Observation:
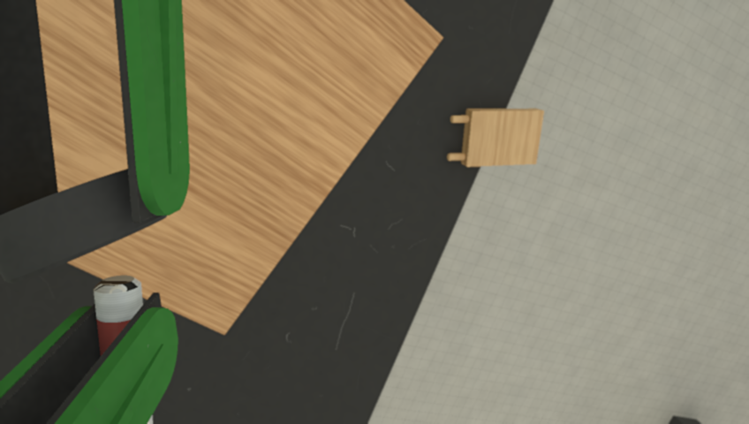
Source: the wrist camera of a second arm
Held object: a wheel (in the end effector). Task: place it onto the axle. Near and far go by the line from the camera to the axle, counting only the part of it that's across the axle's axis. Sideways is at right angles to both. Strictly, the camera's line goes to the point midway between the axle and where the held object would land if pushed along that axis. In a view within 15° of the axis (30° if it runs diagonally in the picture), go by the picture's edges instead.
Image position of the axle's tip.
(117, 280)
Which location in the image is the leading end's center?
(94, 247)
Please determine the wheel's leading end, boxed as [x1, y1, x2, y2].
[7, 215, 170, 285]
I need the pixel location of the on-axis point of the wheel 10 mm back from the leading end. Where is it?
(71, 203)
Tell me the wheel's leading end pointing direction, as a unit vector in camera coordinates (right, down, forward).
[0.37, 0.91, 0.18]
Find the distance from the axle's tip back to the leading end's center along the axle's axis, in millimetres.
7.1 mm
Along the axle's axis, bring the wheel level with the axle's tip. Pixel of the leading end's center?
(97, 280)
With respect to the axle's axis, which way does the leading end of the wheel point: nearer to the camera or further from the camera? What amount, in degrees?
nearer, 12°
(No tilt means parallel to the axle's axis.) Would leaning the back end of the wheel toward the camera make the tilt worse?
No
